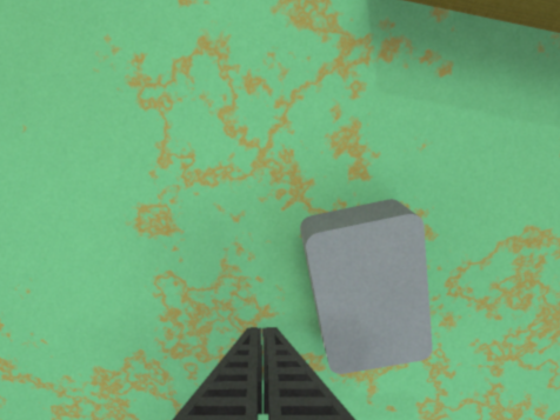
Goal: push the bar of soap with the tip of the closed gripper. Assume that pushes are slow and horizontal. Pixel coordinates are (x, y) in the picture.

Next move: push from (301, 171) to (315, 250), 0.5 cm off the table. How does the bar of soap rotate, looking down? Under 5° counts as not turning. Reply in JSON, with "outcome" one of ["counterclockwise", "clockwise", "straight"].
{"outcome": "counterclockwise"}

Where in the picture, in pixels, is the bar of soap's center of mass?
(365, 288)
